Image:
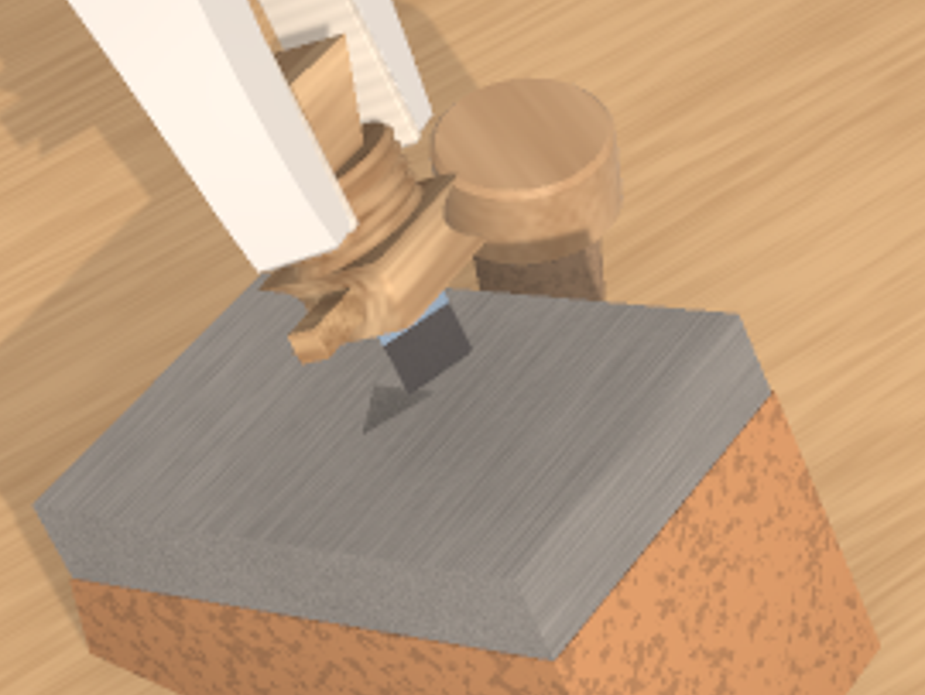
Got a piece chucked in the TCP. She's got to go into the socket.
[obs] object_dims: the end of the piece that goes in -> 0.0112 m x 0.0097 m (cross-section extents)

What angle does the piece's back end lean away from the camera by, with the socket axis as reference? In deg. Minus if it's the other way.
10.9
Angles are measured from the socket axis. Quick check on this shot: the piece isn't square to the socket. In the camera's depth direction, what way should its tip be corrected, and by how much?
Away from the camera, 10.9°
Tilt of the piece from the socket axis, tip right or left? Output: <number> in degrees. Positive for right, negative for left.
1.4
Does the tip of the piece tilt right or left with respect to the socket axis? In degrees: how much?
right, 1.4°
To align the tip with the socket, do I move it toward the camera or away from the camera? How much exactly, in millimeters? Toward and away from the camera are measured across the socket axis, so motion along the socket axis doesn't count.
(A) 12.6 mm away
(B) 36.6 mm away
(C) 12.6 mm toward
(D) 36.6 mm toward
A
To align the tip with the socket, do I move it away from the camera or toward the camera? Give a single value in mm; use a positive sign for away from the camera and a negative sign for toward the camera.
12.6
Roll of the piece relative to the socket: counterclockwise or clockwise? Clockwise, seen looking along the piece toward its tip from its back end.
counterclockwise
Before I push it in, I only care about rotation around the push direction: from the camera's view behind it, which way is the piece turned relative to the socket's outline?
Counterclockwise
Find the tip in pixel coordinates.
[430, 371]
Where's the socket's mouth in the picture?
[390, 403]
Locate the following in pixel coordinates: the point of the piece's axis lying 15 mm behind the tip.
[381, 276]
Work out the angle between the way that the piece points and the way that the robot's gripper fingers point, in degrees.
0.0°
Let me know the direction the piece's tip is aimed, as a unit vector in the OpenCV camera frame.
[0.40, 0.86, 0.30]
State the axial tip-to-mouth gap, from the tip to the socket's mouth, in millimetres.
9.3 mm
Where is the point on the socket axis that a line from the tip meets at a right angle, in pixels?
[365, 351]
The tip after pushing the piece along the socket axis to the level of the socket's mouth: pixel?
[455, 424]
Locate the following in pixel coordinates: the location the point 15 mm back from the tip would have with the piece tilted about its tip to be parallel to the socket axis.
[388, 282]
